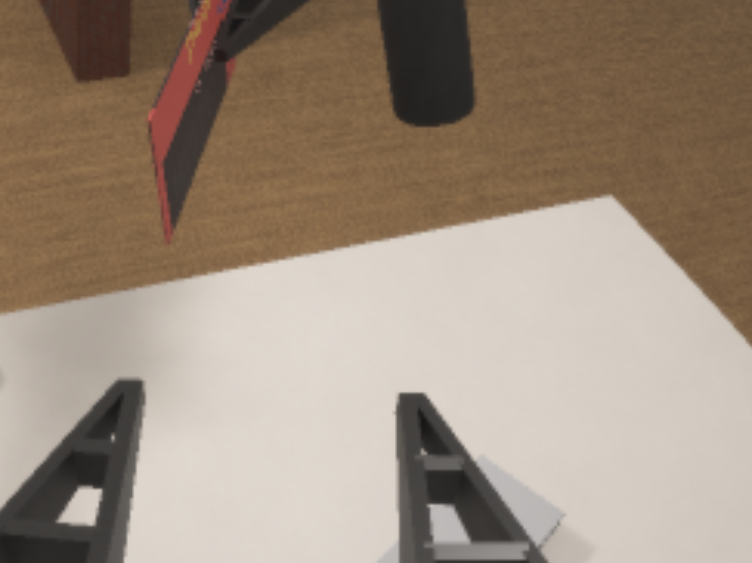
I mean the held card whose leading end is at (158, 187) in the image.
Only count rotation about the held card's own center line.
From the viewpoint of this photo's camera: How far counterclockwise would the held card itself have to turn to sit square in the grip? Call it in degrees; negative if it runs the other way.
4
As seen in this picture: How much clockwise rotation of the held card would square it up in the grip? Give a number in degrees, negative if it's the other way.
-4
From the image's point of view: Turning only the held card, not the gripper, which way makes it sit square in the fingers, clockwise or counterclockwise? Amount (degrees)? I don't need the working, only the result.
4 degrees counterclockwise
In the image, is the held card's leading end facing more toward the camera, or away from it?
Toward
